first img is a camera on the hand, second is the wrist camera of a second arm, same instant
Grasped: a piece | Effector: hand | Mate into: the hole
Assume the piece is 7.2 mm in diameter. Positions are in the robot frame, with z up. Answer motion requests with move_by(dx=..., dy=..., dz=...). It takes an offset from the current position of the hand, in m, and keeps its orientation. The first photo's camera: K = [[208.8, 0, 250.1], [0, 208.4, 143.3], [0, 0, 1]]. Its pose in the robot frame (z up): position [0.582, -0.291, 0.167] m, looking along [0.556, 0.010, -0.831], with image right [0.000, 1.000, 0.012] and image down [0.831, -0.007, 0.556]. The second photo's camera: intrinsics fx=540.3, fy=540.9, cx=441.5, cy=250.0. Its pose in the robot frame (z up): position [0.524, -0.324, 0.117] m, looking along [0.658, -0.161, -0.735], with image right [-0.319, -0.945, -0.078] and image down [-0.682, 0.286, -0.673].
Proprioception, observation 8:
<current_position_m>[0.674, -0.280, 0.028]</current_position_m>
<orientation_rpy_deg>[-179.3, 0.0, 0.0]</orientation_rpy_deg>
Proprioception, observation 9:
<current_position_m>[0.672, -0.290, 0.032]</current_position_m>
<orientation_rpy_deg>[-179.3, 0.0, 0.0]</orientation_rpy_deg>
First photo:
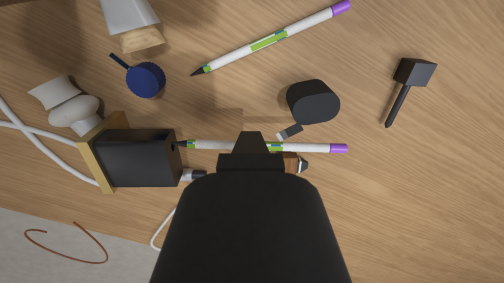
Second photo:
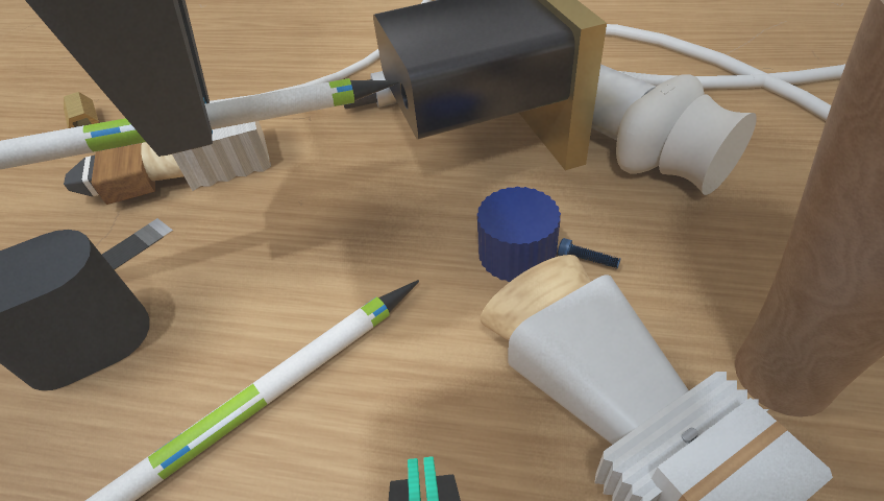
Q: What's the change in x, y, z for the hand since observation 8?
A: [-0.002, -0.010, 0.004]
